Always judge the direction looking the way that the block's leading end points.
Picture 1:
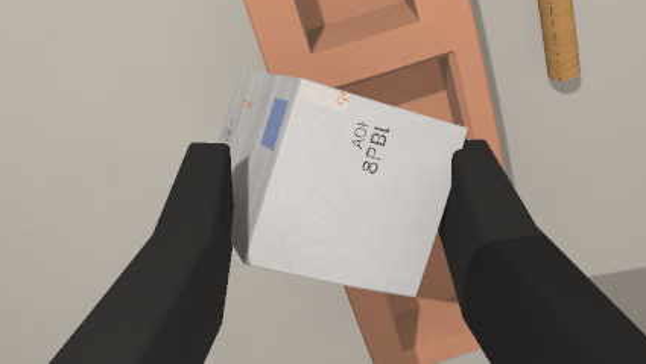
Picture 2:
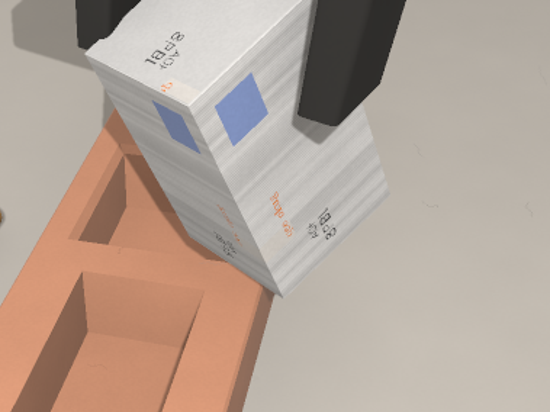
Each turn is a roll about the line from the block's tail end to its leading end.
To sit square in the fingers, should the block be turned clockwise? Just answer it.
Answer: No

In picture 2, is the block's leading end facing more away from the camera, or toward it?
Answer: Away

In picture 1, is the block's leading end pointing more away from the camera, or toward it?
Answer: Away
